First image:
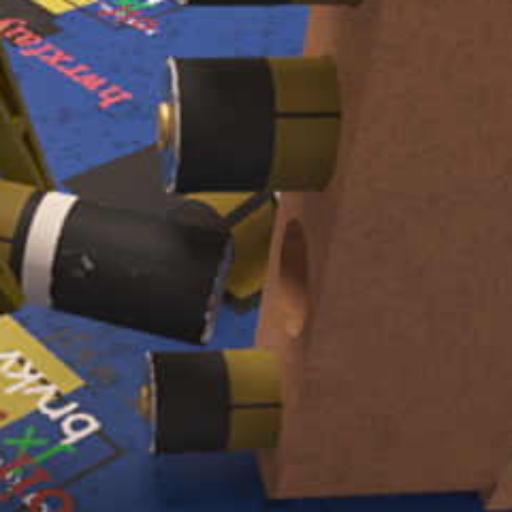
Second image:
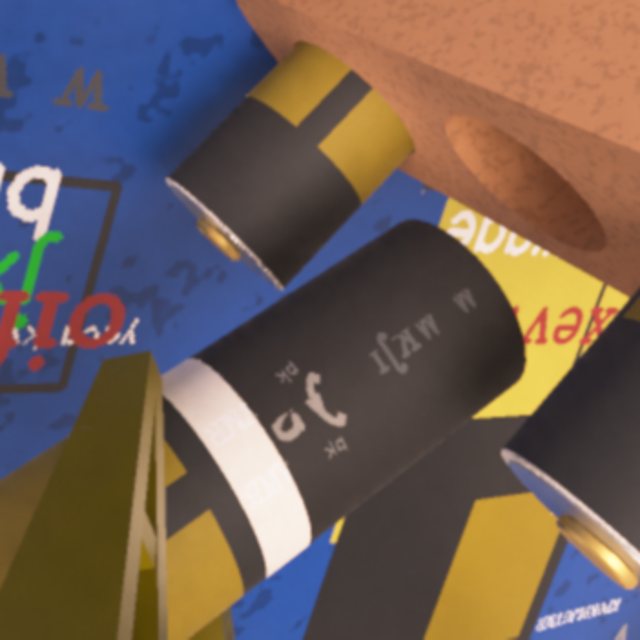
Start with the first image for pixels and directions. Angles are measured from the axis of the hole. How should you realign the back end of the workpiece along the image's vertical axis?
Tilt it down

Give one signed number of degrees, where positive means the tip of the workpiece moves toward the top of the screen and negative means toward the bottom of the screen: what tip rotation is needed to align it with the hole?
14.8

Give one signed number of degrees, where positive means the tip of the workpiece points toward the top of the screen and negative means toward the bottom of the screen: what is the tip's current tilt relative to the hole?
-14.8

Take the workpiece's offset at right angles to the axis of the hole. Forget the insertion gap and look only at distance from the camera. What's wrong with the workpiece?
Too close to the camera.

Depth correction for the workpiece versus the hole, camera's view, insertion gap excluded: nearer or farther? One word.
farther

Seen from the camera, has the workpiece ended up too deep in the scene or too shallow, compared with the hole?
Too shallow

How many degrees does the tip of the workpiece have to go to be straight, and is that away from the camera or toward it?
15.8°, away from the camera

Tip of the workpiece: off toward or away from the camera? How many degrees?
Toward, 15.8°

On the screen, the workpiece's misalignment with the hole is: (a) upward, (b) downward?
(b) downward
